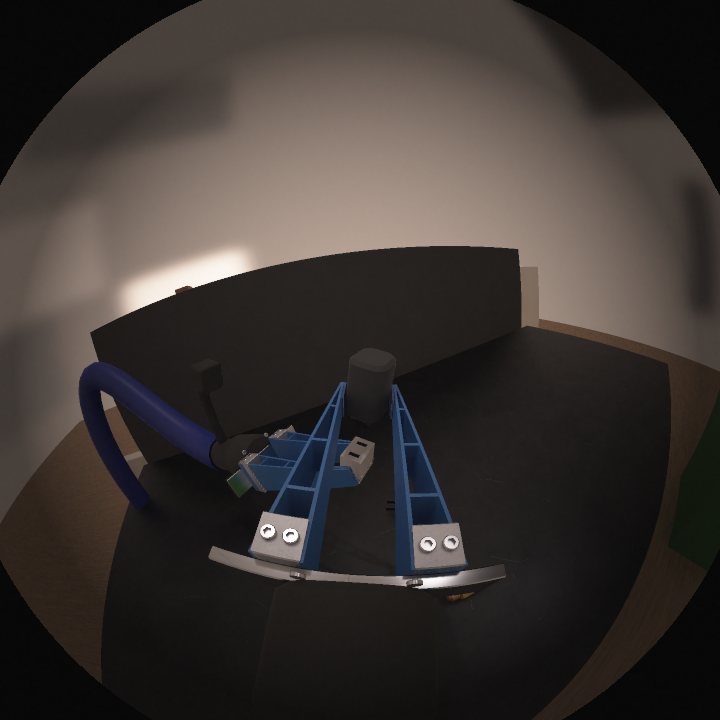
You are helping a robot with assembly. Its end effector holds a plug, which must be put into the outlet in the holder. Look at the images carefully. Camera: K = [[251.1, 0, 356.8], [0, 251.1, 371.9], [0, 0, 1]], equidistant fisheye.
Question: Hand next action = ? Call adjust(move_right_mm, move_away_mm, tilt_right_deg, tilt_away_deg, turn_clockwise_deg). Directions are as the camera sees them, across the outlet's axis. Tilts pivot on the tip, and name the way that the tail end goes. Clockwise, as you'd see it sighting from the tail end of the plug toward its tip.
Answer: adjust(-2.6, -15.2, -3, 1, -1)

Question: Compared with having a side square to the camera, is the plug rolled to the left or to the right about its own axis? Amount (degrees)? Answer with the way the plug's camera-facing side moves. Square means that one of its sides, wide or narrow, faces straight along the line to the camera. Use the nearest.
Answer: 21° left

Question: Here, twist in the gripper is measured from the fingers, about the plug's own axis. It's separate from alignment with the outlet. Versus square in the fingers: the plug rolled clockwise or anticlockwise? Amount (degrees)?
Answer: 24° clockwise

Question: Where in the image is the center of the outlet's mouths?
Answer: [358, 449]

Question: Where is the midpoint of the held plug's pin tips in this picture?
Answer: [363, 429]

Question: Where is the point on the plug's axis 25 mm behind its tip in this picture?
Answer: [367, 402]

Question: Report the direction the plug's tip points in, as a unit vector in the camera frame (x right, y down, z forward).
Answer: [-0.10, 0.88, 0.47]

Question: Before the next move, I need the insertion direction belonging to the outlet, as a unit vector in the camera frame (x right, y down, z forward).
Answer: [-0.05, 0.89, 0.45]

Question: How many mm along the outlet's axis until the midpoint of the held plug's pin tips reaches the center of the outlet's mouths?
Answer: 6.9 mm

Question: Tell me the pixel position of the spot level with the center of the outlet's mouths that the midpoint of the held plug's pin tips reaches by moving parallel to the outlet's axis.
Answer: [362, 435]

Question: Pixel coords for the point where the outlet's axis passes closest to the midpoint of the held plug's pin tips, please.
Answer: [358, 442]
